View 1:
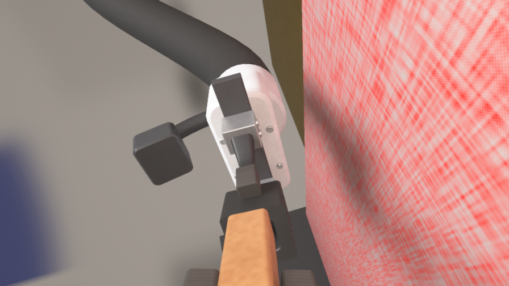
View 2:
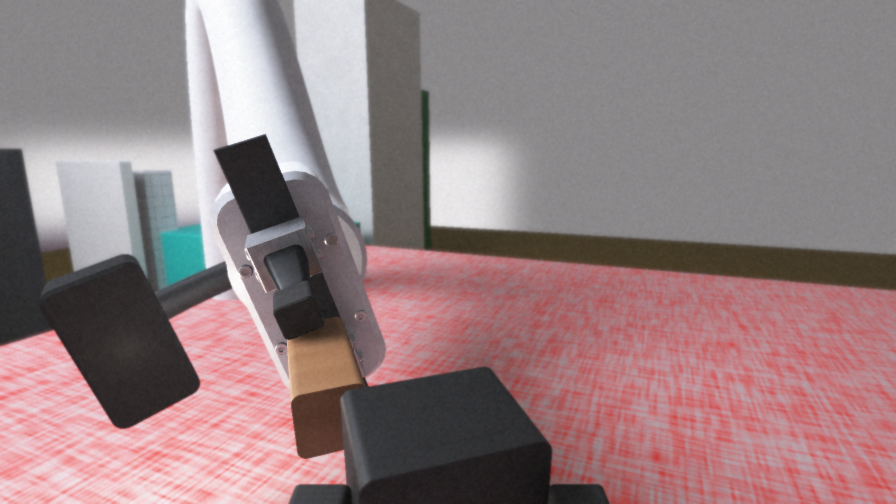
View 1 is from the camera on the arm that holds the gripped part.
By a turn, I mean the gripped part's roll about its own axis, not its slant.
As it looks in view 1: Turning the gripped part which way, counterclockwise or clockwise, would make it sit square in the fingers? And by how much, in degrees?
14.7° clockwise
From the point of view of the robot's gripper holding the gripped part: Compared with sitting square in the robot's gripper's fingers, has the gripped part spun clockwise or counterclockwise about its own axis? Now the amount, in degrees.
14.7° counterclockwise
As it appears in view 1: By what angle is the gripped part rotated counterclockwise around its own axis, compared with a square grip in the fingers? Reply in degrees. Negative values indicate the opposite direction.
14.7
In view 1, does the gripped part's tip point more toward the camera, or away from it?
Away
